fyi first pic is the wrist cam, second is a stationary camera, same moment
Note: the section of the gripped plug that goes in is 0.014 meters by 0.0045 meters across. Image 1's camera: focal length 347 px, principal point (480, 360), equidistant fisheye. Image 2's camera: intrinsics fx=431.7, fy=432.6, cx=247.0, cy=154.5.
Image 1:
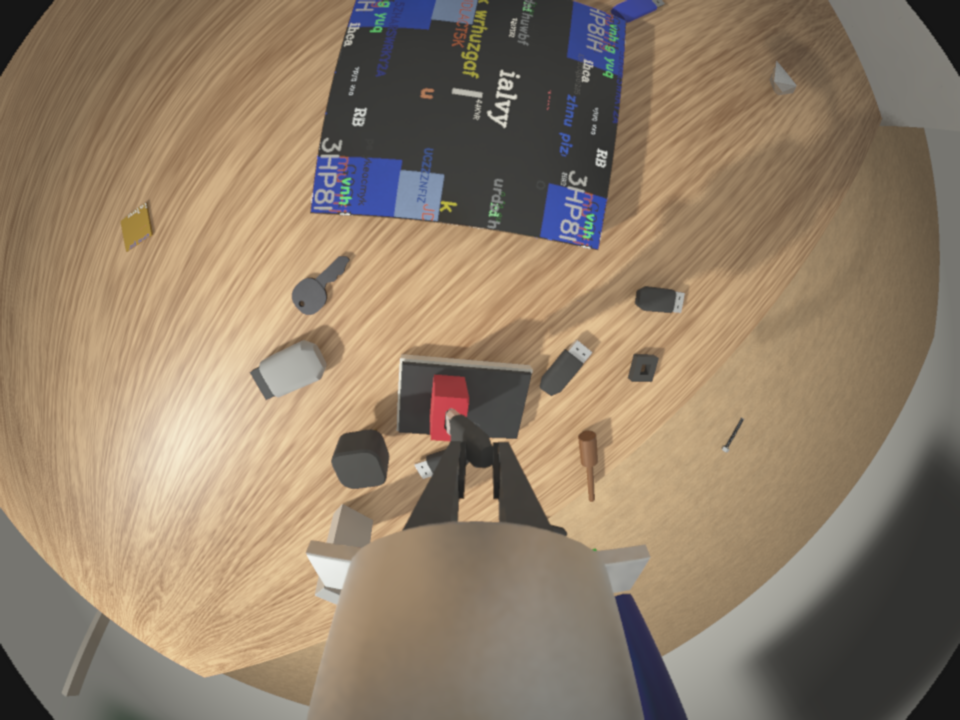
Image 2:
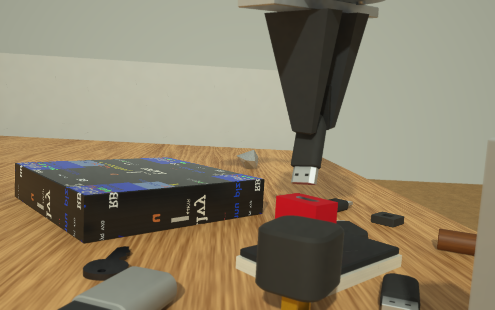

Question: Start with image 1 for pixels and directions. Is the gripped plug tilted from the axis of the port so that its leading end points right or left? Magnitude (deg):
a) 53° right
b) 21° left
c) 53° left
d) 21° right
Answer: b

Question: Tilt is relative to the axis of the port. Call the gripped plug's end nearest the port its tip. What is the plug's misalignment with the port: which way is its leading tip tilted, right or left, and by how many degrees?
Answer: Left, 21 degrees

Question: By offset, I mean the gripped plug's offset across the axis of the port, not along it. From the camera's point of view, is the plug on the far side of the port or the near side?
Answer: The near side

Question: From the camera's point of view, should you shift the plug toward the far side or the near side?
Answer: The far side

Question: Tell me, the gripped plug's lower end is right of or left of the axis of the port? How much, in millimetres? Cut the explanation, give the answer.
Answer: 0.5 mm right

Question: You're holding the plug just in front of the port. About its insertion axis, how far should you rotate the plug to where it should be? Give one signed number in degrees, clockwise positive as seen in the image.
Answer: +8°

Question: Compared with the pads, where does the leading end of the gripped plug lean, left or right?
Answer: Left

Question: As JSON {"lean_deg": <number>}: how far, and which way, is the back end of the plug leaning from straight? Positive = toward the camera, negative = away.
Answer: {"lean_deg": 6}

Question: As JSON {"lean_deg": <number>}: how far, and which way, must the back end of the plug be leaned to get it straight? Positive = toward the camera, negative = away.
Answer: {"lean_deg": -6}
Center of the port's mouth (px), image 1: (449, 420)
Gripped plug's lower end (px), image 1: (450, 422)
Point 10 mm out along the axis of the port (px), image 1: (450, 430)
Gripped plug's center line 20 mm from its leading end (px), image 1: (468, 439)
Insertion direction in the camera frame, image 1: [-0.13, -0.37, 0.92]
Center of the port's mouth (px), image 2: (306, 198)
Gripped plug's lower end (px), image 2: (302, 183)
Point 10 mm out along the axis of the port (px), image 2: (307, 180)
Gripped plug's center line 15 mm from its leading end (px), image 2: (306, 156)
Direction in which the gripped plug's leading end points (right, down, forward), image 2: [-0.19, 0.95, -0.24]
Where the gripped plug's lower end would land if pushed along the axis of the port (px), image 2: (301, 197)
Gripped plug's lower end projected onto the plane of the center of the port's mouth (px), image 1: (449, 414)

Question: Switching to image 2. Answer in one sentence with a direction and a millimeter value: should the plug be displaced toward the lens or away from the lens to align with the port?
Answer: It should be displaced 2.0 mm toward the lens.

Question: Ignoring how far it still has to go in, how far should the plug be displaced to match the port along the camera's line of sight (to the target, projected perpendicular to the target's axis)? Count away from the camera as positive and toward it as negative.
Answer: -2.0 mm

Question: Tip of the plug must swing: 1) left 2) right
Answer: 2

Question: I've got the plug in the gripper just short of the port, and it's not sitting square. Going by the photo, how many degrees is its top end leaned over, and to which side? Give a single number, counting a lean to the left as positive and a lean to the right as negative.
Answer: -5°

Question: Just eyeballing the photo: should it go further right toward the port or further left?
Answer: It should go further right.

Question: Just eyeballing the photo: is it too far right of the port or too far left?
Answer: It's too far left.
